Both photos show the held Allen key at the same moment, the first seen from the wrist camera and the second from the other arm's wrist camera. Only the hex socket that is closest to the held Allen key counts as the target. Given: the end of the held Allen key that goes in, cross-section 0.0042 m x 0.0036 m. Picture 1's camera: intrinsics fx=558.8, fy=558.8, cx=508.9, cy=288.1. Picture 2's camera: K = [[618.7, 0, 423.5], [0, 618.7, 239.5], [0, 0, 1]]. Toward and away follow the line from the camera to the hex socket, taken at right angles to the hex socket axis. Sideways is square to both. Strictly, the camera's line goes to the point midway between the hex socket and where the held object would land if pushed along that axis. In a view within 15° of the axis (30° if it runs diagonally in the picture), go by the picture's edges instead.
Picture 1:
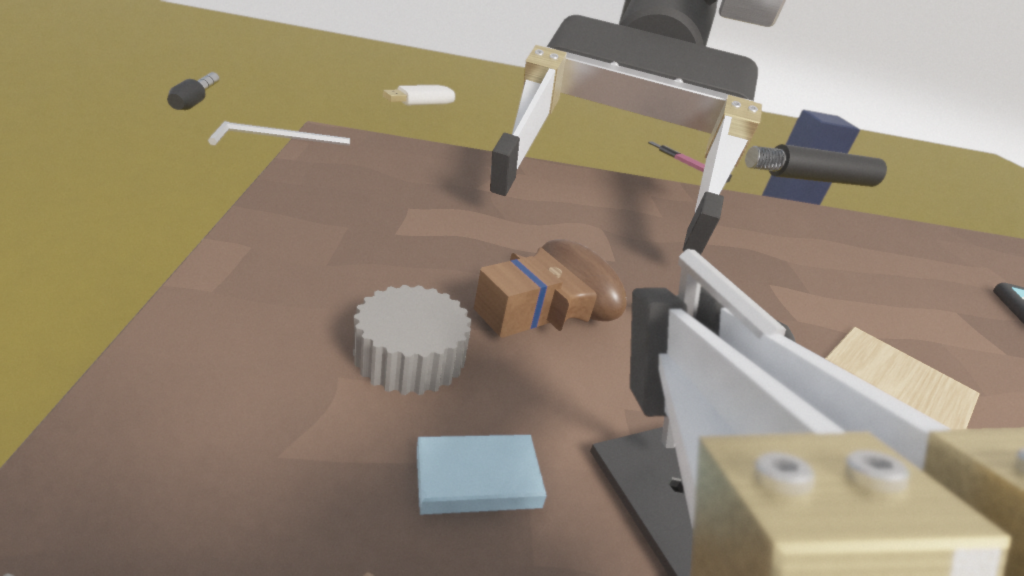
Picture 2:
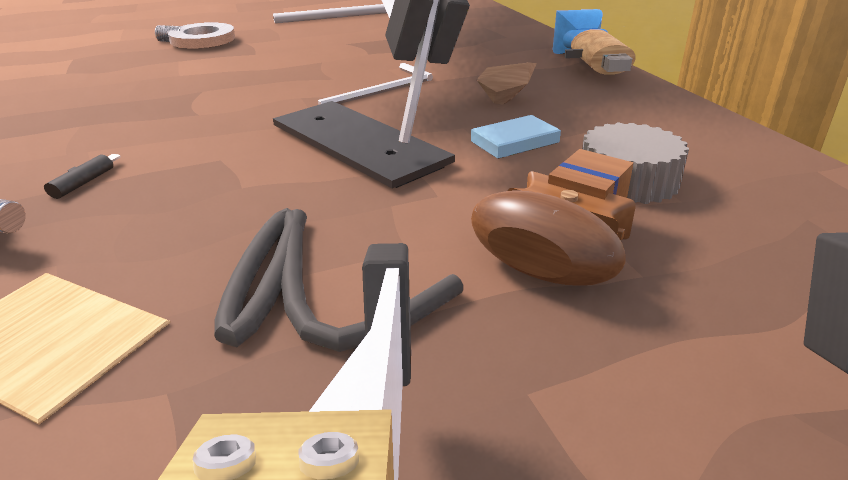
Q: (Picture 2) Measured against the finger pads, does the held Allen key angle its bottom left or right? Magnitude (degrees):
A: 6° left
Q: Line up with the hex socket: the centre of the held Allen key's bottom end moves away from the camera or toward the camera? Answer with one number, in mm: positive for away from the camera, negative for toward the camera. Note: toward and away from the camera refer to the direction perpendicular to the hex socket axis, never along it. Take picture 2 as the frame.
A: 7.1
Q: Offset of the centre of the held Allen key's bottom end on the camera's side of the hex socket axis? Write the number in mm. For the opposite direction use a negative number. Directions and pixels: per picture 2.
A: 7.1
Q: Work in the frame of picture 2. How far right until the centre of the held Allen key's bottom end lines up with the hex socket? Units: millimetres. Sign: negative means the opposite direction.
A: -5.0
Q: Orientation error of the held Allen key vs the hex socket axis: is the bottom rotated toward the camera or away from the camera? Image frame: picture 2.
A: Toward
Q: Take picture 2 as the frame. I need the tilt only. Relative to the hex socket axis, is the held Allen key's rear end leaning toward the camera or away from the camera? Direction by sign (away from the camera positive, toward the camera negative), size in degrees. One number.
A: 13
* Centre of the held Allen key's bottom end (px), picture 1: [669, 442]
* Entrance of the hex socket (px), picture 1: [677, 485]
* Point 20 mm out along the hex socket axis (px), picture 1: [705, 435]
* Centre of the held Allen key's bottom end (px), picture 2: [403, 142]
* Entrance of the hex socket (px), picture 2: [390, 152]
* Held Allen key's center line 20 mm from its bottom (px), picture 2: [415, 87]
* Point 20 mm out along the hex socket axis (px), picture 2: [388, 102]
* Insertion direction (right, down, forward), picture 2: [0.01, 0.84, 0.54]
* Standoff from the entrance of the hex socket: 7.0 mm
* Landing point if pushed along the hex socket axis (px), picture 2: [404, 159]
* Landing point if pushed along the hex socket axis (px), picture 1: [660, 459]
